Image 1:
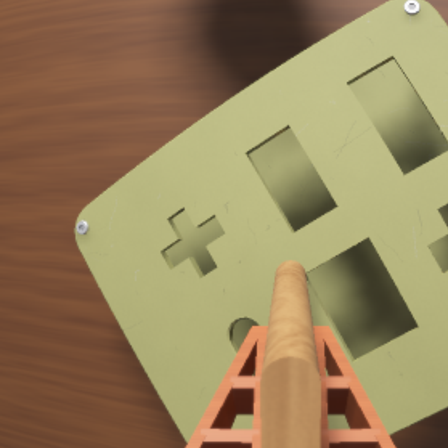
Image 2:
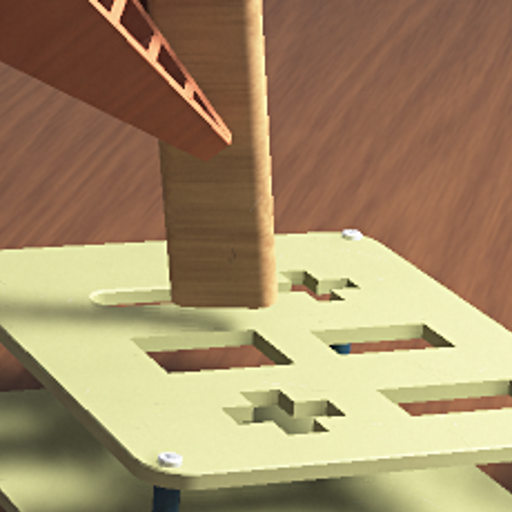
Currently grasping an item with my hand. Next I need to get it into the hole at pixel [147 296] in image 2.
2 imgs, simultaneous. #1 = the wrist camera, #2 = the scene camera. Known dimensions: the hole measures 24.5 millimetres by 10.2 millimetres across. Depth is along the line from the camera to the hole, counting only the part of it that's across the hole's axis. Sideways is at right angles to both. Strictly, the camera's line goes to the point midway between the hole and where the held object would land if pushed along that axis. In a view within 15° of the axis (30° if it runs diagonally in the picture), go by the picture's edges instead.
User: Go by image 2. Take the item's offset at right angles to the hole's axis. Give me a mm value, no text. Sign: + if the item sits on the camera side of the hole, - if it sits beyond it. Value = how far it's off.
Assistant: 13.2

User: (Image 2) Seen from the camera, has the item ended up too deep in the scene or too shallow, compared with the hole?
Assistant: Too shallow

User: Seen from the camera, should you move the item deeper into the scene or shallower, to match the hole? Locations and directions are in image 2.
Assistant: Deeper

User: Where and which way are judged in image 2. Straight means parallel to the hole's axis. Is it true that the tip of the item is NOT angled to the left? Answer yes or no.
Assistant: yes

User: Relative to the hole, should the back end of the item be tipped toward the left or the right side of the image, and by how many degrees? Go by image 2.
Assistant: Toward the right side, 8 degrees

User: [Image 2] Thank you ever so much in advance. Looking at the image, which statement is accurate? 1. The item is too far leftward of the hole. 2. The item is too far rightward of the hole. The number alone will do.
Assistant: 2

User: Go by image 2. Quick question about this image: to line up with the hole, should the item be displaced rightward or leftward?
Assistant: It should be displaced leftward.

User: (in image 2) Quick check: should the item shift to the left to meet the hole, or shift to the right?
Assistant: It should shift to the left.

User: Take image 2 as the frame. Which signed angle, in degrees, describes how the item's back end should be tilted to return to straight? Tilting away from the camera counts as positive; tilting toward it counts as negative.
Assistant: +14°

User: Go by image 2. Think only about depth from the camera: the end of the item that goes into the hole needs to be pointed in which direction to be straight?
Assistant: Toward the camera

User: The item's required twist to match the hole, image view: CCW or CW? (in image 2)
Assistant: CCW

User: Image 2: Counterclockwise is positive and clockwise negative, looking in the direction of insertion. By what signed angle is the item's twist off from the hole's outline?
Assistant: -31°

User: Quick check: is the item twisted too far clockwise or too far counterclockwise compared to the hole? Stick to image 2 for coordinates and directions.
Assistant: clockwise
